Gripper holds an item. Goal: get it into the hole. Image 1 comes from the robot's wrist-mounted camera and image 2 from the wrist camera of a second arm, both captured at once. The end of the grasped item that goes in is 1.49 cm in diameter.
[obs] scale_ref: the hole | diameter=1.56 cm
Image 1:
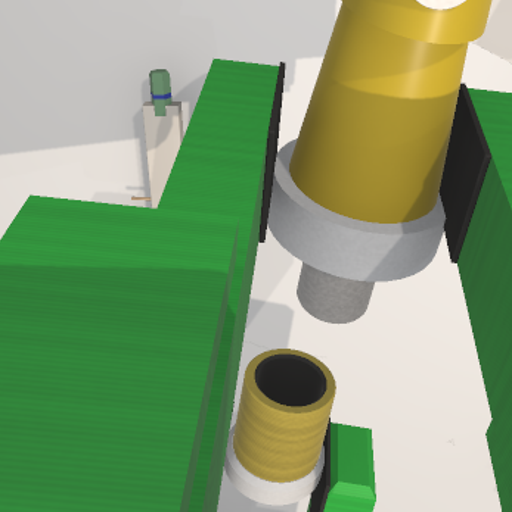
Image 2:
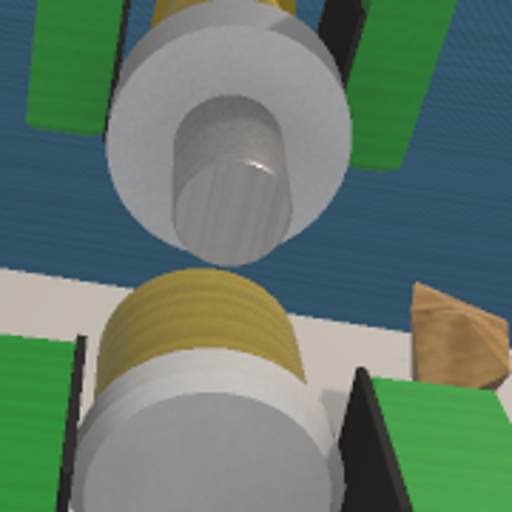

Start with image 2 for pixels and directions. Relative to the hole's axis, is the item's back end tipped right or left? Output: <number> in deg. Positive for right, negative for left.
2
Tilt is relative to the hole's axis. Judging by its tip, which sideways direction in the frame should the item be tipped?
Right
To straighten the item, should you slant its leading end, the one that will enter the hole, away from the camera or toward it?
toward
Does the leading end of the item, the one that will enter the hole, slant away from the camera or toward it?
away
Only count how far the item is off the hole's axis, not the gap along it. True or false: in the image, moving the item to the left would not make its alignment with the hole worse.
True
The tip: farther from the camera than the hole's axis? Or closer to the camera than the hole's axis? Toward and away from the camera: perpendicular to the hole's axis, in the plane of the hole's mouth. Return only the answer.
Closer
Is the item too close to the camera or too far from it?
Too close
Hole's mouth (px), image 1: (290, 378)
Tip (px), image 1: (331, 298)
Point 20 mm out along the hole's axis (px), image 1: (306, 308)
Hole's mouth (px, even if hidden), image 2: (197, 360)
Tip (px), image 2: (232, 215)
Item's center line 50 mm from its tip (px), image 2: (223, 64)
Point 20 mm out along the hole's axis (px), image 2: (192, 286)
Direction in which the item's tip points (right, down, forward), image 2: [-0.06, 0.64, -0.77]
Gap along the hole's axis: 28.1 mm
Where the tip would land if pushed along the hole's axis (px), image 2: (246, 309)
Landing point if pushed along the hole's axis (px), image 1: (307, 402)
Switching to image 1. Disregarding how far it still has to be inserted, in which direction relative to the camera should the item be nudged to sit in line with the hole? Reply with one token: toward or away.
away
